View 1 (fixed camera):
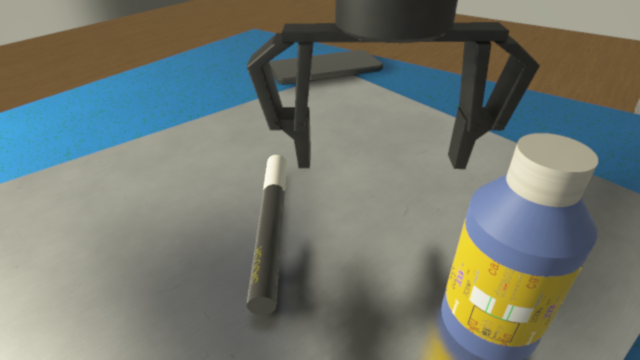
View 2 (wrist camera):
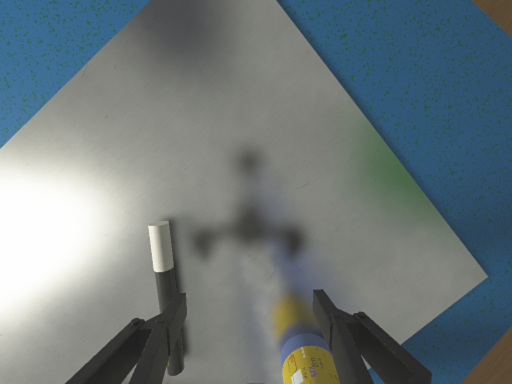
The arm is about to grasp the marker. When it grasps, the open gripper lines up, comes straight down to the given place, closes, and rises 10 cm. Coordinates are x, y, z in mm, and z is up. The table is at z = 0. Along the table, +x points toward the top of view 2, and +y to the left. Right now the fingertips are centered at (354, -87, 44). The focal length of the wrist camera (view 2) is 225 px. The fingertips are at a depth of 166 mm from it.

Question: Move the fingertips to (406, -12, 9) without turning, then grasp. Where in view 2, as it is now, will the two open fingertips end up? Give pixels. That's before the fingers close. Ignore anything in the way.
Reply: (105, 223) and (216, 221)

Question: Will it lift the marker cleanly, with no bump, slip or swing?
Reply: Yes
